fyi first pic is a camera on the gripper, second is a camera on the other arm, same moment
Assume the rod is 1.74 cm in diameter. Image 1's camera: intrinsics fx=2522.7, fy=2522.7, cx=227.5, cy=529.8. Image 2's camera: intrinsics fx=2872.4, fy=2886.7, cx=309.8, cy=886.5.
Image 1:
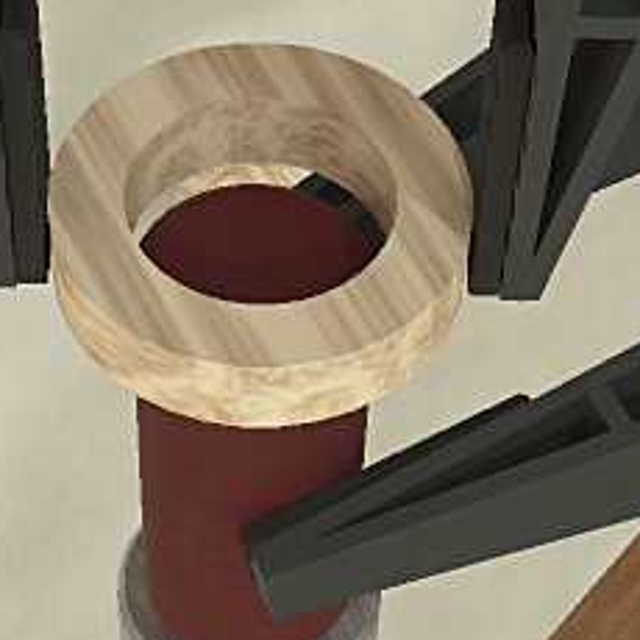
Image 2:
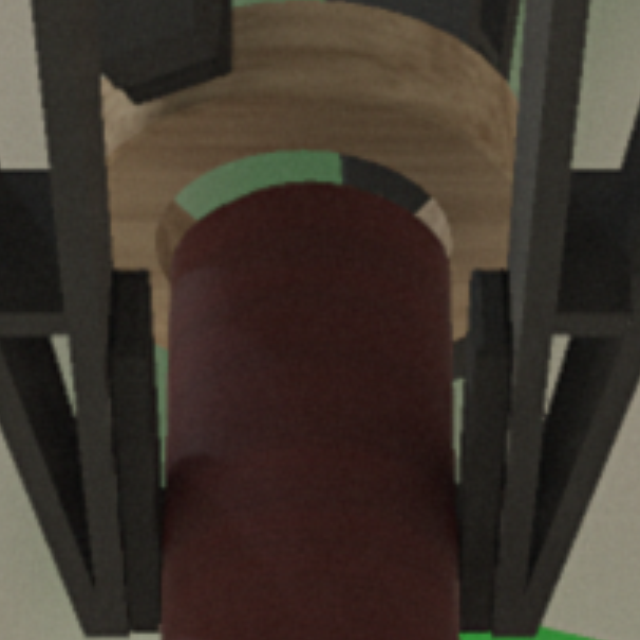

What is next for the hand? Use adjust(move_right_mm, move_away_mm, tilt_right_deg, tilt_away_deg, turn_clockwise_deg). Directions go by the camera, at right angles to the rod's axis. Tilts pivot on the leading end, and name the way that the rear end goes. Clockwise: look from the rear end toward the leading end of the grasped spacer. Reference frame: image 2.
adjust(0.4, 0.1, 0, 0, 0)

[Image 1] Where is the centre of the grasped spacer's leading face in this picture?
(258, 262)

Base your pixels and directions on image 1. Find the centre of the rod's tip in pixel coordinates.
(254, 260)

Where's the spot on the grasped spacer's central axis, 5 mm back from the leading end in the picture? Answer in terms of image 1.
(260, 214)

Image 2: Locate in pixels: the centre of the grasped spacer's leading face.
(303, 247)

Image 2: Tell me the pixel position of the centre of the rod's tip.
(310, 251)

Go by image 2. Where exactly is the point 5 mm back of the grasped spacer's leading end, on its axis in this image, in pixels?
(303, 181)

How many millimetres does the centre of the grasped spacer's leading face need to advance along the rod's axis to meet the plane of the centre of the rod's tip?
0.2 mm

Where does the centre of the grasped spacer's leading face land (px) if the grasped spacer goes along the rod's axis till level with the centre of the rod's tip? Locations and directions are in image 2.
(303, 250)

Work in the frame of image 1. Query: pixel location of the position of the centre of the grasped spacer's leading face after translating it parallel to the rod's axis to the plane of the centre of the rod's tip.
(258, 264)
